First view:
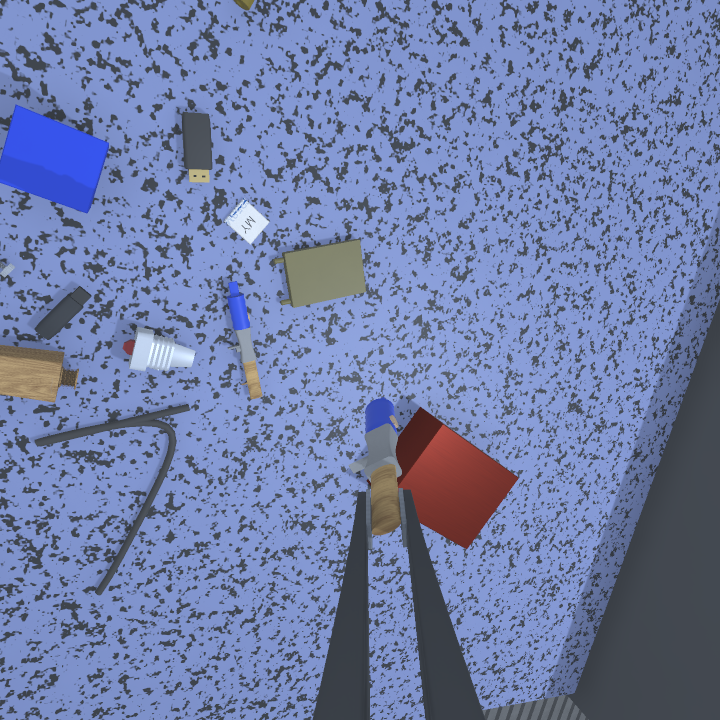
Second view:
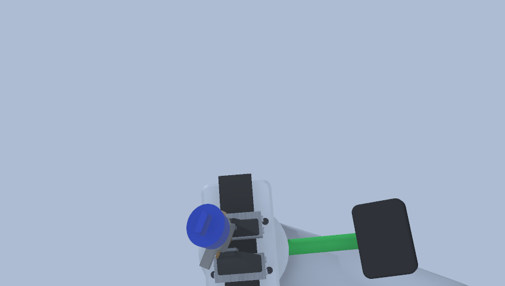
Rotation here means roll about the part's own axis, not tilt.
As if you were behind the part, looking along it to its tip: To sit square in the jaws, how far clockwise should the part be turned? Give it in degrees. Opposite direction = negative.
25
